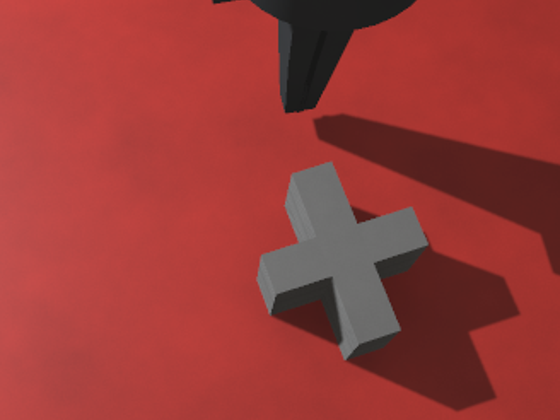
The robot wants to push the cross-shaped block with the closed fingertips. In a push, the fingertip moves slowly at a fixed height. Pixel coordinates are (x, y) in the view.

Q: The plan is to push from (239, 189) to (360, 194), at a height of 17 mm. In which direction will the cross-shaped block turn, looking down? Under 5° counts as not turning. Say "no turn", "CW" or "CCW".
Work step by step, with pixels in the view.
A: In the view, it goes mostly right.
The center of mass is at (338, 263).
The push's line passes above the center of mass.
Pushing right, above the center of mass, turns it clockwise.
Answer: CW
